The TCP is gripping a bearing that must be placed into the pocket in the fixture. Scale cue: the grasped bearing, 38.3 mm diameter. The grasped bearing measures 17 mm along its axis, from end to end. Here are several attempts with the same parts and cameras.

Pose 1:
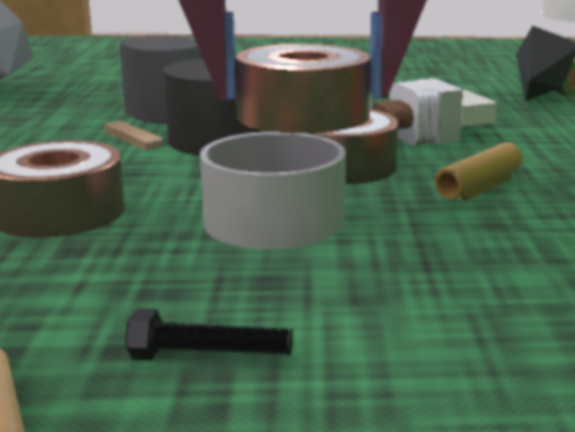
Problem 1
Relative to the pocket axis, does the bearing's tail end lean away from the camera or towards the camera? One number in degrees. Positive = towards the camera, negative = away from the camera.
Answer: 0

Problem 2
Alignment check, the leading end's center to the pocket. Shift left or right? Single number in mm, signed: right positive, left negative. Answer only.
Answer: -9.0

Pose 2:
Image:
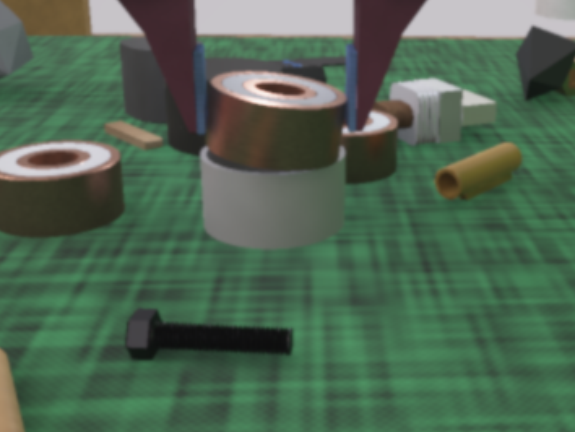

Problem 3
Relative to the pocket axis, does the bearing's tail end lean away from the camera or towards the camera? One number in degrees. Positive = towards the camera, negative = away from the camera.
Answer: 1

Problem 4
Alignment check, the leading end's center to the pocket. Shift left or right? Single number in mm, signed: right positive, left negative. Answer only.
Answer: 0.1

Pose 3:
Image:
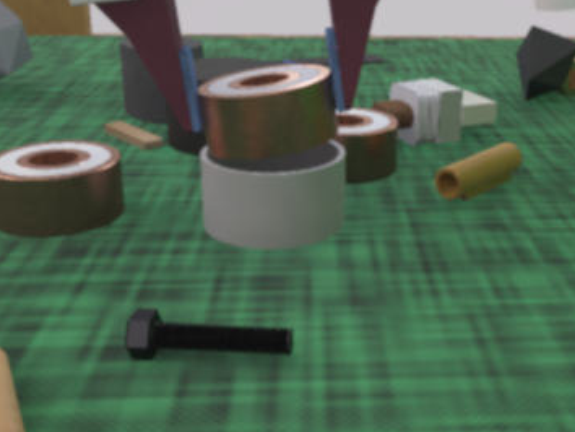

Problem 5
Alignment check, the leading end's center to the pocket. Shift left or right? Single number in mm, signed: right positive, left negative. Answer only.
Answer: -0.2

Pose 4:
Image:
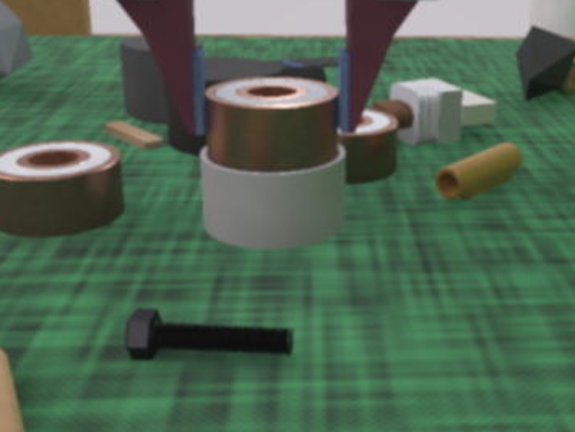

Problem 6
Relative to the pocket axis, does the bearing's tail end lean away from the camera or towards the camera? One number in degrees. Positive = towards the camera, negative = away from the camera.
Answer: 0

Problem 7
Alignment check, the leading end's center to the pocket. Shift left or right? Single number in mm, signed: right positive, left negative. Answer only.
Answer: 0.0

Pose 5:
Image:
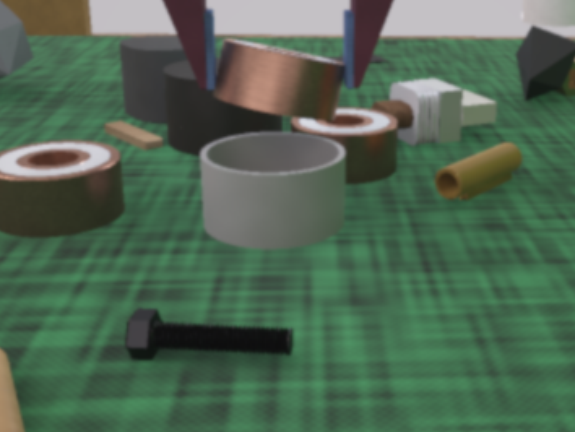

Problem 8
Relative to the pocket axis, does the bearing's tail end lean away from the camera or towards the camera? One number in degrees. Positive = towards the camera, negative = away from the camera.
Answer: -8

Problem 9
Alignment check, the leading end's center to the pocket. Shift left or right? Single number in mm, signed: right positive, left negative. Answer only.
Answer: -0.6

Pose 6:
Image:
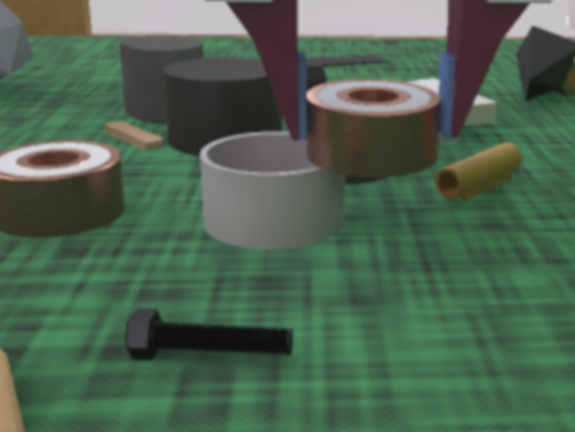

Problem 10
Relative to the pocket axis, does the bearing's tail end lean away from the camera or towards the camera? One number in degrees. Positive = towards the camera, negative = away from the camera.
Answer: 2

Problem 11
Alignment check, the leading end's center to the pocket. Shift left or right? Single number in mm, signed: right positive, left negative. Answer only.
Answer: -28.7

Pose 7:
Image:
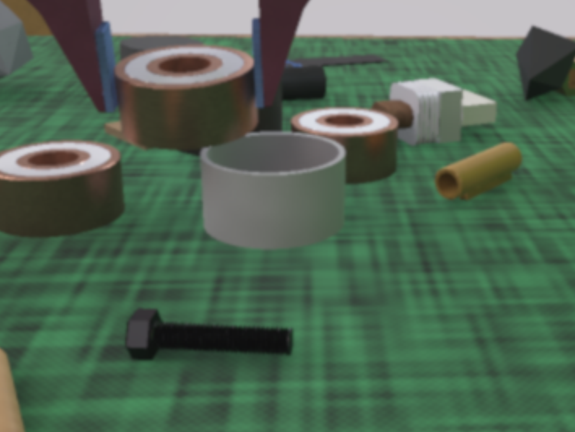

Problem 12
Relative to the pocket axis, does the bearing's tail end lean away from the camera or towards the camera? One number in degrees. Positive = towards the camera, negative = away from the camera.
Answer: 7

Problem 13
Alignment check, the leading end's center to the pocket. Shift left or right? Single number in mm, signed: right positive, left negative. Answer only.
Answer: 23.4

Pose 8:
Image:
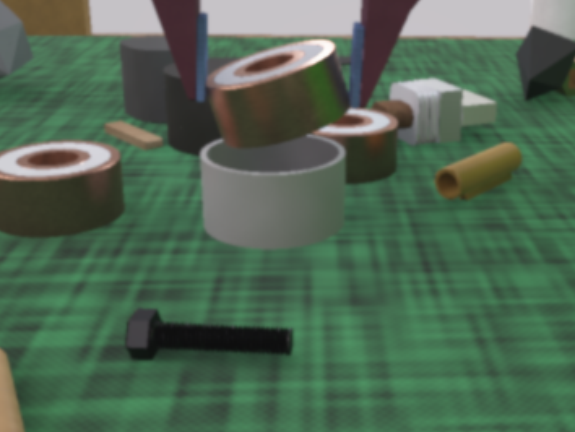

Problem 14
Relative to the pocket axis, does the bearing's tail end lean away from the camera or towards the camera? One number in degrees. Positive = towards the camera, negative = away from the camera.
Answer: 2

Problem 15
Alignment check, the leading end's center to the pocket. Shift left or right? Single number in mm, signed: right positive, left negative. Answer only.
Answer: -4.1
